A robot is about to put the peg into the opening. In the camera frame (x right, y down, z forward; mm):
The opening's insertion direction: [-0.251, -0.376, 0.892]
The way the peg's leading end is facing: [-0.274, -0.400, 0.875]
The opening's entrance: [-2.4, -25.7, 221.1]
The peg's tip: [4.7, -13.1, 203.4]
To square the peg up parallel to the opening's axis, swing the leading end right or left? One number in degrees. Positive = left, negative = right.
-1

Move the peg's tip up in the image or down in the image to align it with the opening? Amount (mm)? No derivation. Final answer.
up, 4.8 mm

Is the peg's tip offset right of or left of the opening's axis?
right

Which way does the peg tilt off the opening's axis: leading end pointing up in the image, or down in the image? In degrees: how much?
up, 2°
